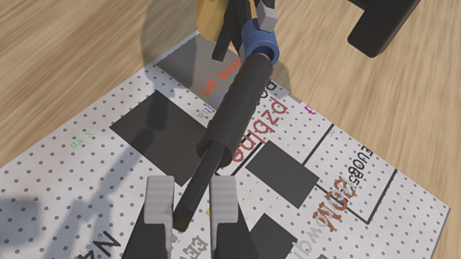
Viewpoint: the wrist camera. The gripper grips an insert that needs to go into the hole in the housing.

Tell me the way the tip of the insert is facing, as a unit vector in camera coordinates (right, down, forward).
[0.31, -0.62, 0.72]
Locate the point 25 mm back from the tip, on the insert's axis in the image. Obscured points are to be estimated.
(247, 88)
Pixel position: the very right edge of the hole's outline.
(274, 53)
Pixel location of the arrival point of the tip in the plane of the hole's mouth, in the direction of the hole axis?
(259, 49)
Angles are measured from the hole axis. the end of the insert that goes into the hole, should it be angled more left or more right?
left
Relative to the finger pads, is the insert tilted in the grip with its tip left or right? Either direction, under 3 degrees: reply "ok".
Right
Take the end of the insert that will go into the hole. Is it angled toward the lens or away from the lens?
Away from the lens
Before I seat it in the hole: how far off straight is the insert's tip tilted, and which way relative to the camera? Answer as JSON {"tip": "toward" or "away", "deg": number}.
{"tip": "away", "deg": 9}
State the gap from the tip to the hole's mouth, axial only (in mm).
9.3 mm
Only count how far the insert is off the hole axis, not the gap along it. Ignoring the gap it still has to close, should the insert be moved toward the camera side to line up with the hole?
No
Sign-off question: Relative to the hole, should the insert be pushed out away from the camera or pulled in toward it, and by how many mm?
Out away from the camera, 4.4 mm
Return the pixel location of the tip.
(261, 60)
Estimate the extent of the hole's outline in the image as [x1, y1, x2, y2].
[250, 45, 274, 65]
